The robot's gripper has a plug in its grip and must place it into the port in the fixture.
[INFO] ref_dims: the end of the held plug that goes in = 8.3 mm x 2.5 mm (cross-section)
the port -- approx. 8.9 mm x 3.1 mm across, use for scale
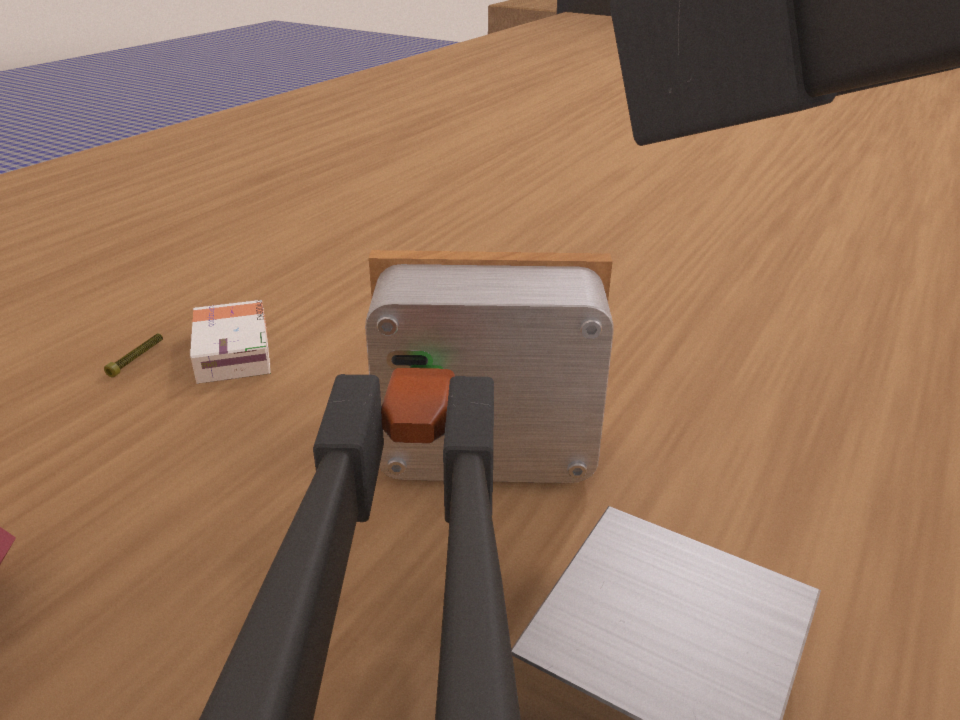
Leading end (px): [426, 369]
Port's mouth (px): [409, 360]
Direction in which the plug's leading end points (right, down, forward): [0.04, -0.41, 0.91]
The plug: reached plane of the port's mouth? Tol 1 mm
Yes
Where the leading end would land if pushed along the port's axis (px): [426, 368]
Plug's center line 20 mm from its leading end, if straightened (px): [419, 418]
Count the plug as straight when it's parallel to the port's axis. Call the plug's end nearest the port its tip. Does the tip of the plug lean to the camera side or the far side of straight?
It leans to the far side, by 7°.
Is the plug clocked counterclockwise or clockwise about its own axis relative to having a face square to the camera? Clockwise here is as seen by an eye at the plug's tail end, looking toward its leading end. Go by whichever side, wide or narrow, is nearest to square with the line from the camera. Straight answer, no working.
Counterclockwise
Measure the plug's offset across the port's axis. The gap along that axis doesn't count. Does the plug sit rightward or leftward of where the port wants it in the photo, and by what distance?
Rightward, 4.4 mm
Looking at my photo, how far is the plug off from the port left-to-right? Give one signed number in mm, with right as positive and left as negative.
+4.4 mm
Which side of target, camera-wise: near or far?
Far.
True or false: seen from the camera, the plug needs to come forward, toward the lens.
True
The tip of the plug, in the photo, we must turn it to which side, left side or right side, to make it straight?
left
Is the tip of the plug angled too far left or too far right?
Too far right
